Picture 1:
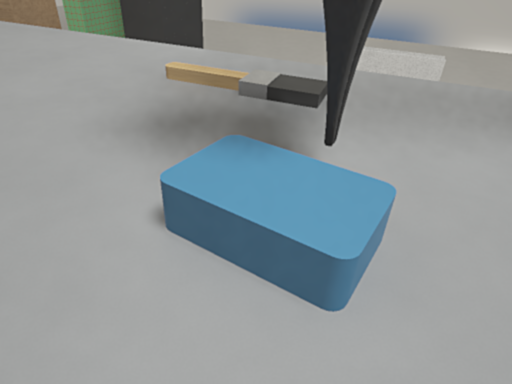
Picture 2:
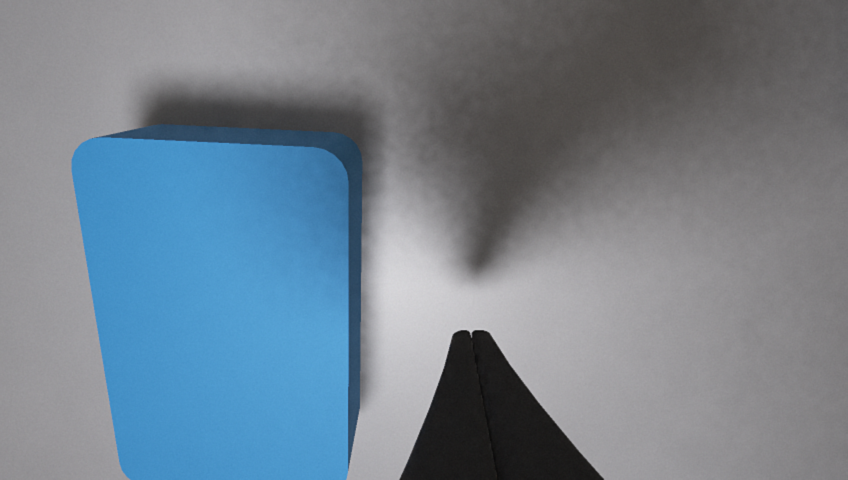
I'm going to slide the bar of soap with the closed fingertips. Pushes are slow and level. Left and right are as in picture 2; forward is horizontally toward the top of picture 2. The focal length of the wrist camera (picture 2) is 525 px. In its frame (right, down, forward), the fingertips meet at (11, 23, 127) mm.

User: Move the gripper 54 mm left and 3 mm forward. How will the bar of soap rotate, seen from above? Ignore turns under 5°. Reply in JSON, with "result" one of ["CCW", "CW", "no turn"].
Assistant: {"result": "no turn"}
